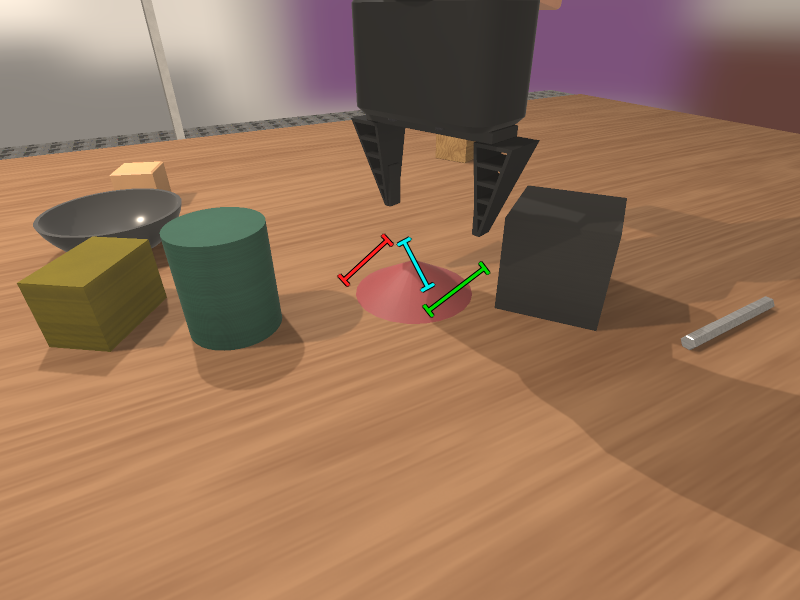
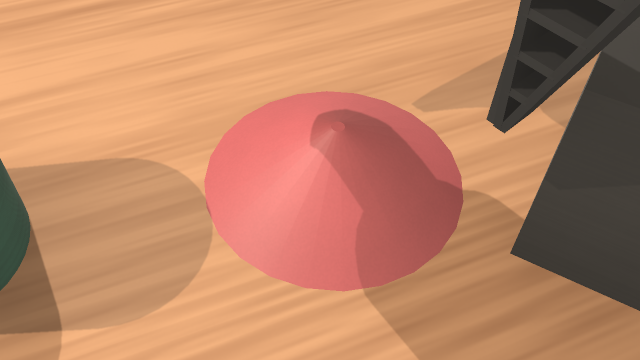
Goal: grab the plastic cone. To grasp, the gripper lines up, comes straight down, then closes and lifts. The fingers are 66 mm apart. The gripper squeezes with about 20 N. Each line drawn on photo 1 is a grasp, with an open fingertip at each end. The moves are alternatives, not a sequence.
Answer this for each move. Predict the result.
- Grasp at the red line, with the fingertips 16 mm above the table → The fingers miss it, and close on air.
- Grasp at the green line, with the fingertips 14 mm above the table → A finger hits the plastic cube on the way in.
